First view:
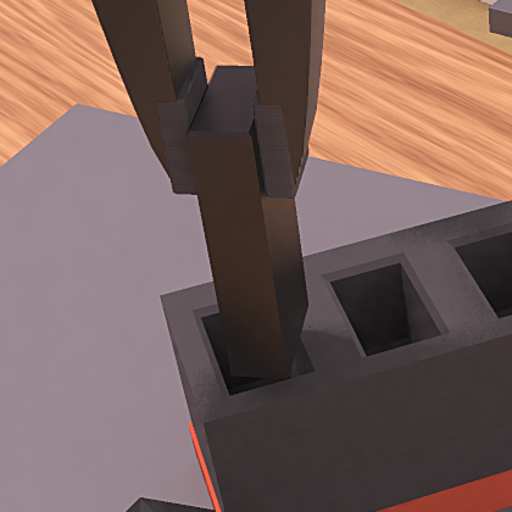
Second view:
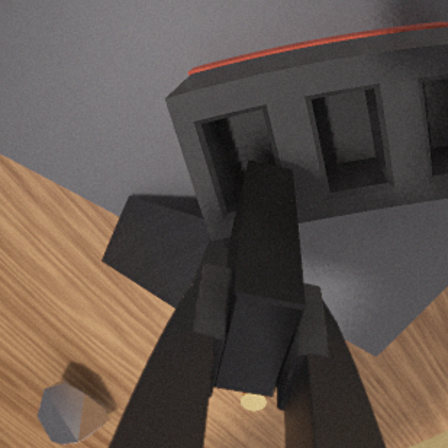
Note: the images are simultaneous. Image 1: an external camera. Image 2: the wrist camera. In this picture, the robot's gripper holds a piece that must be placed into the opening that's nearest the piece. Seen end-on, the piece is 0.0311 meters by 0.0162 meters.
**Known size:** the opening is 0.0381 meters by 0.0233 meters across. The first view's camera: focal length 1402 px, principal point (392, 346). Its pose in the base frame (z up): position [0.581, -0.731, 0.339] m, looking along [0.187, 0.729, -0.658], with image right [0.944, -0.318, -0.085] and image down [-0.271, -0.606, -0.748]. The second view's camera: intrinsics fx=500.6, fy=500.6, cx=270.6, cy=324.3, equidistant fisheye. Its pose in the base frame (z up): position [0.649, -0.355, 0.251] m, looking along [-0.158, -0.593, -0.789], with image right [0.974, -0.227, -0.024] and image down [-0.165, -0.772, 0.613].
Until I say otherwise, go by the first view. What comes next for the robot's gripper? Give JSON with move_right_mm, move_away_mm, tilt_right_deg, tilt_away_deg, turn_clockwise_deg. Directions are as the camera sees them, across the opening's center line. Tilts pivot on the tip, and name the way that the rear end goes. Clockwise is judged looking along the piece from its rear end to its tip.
{"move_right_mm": -5.5, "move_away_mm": 12.2, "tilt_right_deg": -1, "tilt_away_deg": 2, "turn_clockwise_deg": -27}
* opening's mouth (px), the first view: (251, 340)
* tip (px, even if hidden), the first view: (271, 341)
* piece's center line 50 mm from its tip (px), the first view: (249, 201)
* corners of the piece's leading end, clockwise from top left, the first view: (257, 306), (305, 309), (286, 379), (235, 376)
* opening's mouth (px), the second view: (243, 164)
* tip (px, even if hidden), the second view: (260, 201)
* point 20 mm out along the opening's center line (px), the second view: (239, 184)
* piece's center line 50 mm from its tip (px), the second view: (257, 276)
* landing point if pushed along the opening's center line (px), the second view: (261, 193)
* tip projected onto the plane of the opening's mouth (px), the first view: (275, 363)
